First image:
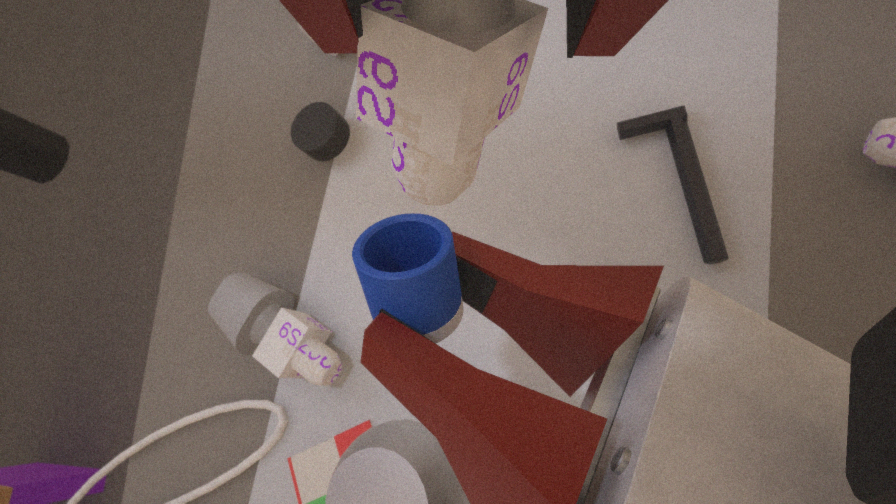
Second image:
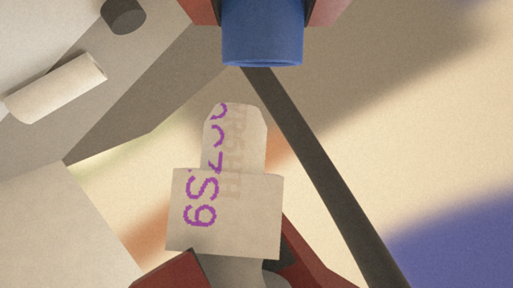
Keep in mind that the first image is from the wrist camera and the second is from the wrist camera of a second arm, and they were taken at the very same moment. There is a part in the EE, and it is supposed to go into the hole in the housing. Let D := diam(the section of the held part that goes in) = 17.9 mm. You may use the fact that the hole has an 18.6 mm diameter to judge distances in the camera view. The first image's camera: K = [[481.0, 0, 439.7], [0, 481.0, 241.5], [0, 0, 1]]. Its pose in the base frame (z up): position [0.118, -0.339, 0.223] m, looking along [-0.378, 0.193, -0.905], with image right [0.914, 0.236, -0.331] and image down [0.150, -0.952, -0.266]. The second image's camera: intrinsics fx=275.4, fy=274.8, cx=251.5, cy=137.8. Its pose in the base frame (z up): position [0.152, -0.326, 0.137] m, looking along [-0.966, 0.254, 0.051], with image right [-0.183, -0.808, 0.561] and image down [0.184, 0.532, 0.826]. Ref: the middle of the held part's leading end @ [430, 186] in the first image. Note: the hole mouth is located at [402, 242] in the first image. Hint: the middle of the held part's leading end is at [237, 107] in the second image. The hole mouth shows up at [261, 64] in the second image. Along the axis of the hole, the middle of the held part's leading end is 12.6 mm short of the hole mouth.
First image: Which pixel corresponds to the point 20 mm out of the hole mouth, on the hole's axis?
[384, 168]
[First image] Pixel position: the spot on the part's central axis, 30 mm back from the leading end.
[453, 52]
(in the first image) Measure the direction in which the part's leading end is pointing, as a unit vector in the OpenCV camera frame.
[-0.14, 0.70, 0.70]
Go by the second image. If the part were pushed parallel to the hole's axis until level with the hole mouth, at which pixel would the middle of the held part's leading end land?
[237, 62]
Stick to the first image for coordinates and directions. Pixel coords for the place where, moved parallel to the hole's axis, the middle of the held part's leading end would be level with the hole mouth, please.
[438, 231]
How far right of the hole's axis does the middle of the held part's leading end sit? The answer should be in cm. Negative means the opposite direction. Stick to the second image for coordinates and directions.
-0.71
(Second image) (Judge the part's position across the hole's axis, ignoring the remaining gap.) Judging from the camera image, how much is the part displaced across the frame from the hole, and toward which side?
7.1 mm toward the left
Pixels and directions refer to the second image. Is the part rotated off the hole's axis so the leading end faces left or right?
Right
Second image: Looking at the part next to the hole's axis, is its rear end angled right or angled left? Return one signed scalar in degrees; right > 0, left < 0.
-4.0
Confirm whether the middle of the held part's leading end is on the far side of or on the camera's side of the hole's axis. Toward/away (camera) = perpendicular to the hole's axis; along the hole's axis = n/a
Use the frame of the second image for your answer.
Camera's side
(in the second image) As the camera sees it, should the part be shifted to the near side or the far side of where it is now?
the far side
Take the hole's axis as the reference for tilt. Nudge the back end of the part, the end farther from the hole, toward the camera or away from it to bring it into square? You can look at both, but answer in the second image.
Away from it
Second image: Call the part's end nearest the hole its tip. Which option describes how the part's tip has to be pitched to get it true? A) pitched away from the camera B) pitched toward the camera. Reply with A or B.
B
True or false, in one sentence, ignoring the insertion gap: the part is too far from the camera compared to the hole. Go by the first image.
True, it is too far from the camera.
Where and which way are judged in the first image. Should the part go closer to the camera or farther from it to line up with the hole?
Closer
